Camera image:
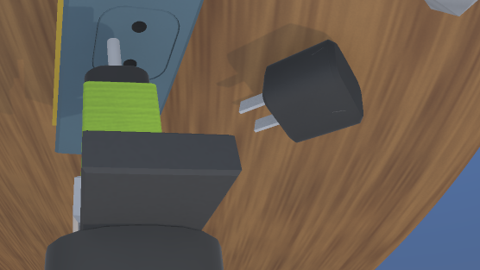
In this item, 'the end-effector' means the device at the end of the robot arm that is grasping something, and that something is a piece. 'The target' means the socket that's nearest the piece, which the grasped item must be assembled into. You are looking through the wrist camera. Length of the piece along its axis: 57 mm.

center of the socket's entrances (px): [134, 46]
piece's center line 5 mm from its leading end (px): [112, 69]

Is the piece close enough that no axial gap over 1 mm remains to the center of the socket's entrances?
no
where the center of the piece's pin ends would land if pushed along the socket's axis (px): [110, 50]

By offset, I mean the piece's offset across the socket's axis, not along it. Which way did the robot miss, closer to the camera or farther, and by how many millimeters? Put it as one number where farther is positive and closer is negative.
+1 mm

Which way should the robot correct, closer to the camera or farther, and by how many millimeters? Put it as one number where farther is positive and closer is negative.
-1 mm

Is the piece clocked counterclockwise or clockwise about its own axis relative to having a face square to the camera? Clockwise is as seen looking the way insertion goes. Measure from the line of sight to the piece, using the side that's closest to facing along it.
clockwise

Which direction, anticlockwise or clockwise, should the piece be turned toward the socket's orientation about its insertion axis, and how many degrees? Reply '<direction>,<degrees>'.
clockwise,4

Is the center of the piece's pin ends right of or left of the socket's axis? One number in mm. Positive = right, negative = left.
-9

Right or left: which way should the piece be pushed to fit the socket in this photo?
It should be pushed to the right.

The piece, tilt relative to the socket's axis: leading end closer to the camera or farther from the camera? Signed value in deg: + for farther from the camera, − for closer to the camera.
-3

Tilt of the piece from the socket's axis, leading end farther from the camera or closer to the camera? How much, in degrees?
closer, 3 degrees
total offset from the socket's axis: 9 mm
